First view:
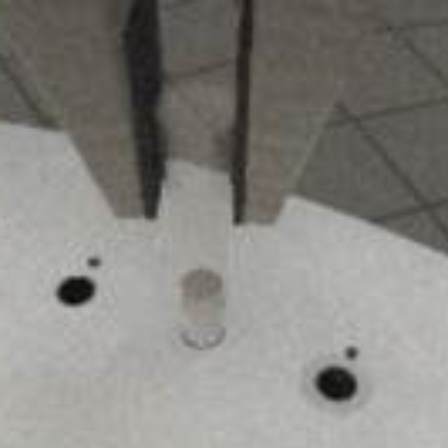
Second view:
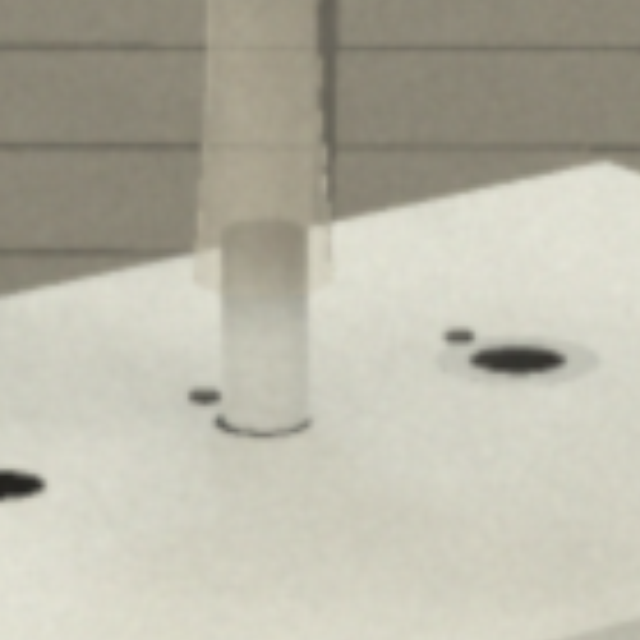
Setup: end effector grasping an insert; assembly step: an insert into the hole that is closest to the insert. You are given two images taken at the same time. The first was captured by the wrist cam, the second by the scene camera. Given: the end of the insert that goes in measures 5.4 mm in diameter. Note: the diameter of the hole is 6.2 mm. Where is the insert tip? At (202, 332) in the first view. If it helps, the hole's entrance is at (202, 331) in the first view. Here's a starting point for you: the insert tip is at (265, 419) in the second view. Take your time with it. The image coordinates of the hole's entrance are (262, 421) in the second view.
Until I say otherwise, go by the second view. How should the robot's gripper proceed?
It's lined up and straight, so slide it straight in.
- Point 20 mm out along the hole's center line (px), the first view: (201, 249)
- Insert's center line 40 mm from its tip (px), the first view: (198, 138)
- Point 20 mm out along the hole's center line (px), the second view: (262, 115)
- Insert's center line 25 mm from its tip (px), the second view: (262, 35)
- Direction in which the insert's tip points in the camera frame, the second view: [0.01, 0.97, 0.26]
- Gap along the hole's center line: 0.02 cm
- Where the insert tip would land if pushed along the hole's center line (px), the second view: (265, 422)
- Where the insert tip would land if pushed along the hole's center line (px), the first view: (202, 332)

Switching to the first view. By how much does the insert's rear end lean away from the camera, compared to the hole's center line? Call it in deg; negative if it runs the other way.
0

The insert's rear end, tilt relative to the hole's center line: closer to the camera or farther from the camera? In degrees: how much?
0 degrees
